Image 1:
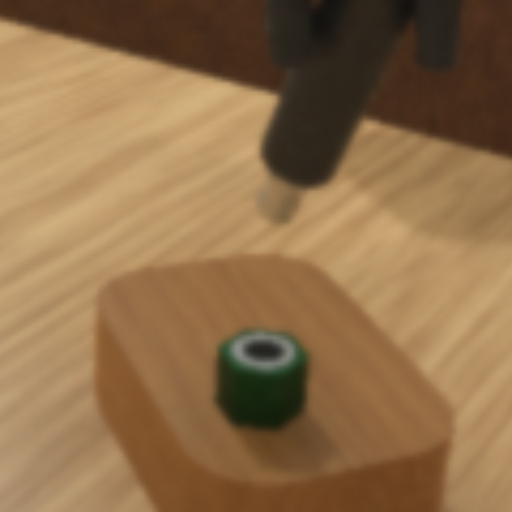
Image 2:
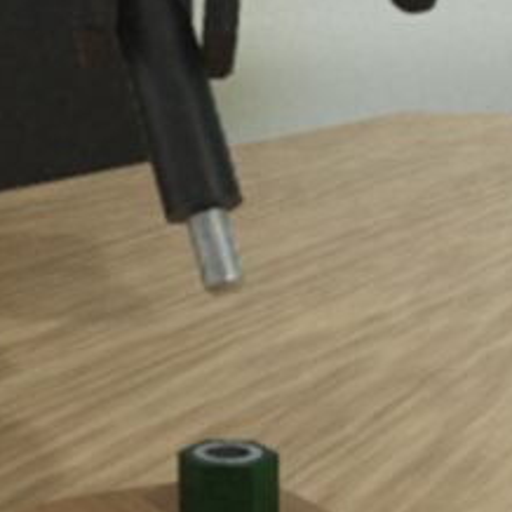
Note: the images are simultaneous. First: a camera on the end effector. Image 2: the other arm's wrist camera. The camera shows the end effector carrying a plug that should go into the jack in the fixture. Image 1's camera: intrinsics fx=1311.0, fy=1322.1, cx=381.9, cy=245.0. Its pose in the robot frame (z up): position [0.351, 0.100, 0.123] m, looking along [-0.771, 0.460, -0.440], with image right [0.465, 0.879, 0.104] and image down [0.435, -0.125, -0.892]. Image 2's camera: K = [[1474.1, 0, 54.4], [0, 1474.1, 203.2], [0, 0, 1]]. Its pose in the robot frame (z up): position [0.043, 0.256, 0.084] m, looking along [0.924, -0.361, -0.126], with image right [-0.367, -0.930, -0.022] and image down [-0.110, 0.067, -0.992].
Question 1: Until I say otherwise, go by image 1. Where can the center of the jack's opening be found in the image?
(263, 350)
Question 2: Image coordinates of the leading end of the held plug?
(274, 212)
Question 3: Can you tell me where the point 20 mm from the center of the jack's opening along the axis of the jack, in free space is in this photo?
(273, 221)
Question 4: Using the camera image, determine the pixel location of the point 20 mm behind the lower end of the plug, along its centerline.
(320, 107)
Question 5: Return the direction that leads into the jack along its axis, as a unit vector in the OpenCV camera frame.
[-0.10, 0.89, 0.44]
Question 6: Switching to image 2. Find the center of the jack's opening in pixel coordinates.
(228, 452)
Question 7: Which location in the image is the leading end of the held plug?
(226, 291)
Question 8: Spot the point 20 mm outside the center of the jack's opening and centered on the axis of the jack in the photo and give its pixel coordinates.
(227, 300)
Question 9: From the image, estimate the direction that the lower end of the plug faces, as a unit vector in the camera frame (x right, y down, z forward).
[0.23, 0.93, -0.27]
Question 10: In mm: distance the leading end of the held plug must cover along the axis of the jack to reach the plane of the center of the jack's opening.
21.3 mm
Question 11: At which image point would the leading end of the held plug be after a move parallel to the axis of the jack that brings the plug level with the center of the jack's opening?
(228, 452)
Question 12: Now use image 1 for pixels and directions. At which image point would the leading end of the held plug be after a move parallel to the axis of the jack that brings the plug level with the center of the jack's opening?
(263, 350)
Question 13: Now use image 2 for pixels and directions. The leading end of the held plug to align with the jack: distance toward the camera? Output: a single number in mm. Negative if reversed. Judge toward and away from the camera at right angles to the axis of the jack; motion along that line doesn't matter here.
0.0
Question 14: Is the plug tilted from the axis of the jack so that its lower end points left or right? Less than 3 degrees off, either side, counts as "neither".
Right
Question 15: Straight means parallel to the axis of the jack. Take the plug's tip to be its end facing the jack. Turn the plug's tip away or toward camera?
away
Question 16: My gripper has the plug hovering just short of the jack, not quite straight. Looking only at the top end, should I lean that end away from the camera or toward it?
Toward the camera.
